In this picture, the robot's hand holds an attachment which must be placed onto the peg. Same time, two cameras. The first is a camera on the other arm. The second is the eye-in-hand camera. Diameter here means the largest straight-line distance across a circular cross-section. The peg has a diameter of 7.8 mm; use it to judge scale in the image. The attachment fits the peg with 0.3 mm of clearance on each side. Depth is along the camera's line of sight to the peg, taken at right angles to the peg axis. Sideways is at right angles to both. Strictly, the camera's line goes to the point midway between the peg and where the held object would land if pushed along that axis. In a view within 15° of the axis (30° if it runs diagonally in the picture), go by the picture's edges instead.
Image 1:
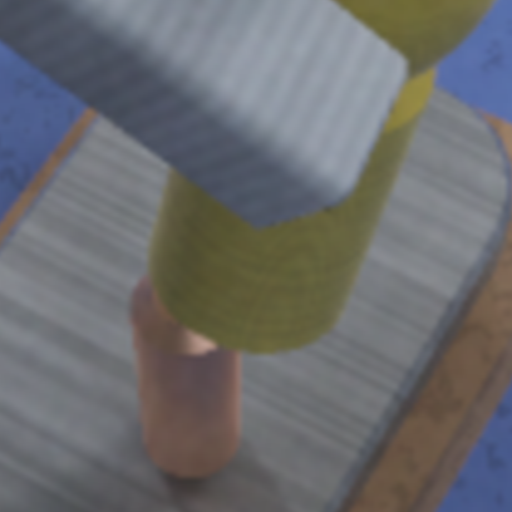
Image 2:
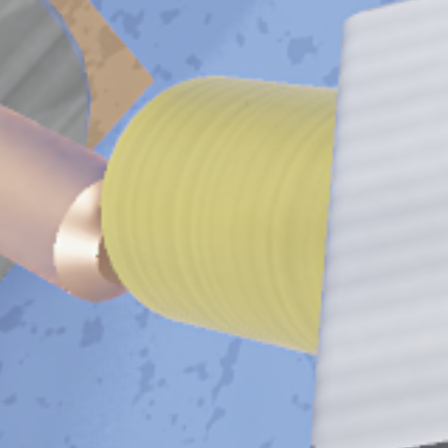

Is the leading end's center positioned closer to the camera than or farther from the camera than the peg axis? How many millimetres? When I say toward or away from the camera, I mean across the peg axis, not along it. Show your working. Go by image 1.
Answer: Image 1: leading end at (248, 272), peg at (184, 294)
Image 2: leading end at (208, 199), peg at (129, 247)
Let g be the gap along the axis, d the offset away from image 1's camera, and s the offset to the right in image 1
s ≈ 4.4 mm
In image 1 it looks 1.3 mm out along the axis: 0.48 g + 0.88 d - 0.03 s = 1.3
In image 2 it looks 2.5 mm out along the axis: 0.68 g - 0.7 d - 0.22 s = 2.5
Solving: g = 4.3 mm, d = -0.7 mm
So: 0.7 mm closer
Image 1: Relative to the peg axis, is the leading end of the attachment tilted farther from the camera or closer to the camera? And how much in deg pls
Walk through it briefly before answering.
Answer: Leading end at (248, 272)
10 mm back along its center line: (280, 176)
If it were straight, that would be at (249, 195)
The difference has a component of 20.9 px farther from the camera
At about 13.37 px/mm, that's 20.9 / 13.37 = 1.6 mm
Its rear end leans asin(1.6 / 10) = 9° that way, so its leading end points closer to the camera
So: 9 degrees closer
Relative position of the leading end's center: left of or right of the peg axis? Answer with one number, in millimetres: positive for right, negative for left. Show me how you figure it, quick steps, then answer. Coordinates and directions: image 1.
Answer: Leading end at (248, 272), peg at (184, 294)
Gap along the axis ≈ 4.3 mm
Pushed straight on, it lands at (247, 302)
Its miss has a component of 63.0 px right
Scale that way ≈ 14.36 px/mm
Offset = 63.0 / 14.36 = 4.4 mm
So: 4.4
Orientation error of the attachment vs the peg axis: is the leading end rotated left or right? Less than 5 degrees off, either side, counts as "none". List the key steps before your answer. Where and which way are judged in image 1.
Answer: Leading end at (248, 272)
10 mm back along its center line: (280, 176)
If it were straight, that would be at (249, 195)
The difference has a component of 31.8 px right
At about 15.71 px/mm, that's 31.8 / 15.71 = 2.0 mm
Its rear end leans asin(2.0 / 10) = 12° that way, so its leading end points left
So: Left
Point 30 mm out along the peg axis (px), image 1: (173, 42)
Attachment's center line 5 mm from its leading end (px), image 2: (258, 208)
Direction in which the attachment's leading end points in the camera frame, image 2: [-0.67, -0.03, 0.74]
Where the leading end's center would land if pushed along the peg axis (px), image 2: (161, 175)
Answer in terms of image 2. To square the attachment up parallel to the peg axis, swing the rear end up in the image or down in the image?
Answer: Down
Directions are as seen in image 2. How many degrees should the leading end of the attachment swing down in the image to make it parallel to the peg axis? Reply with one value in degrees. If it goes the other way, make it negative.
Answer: -9
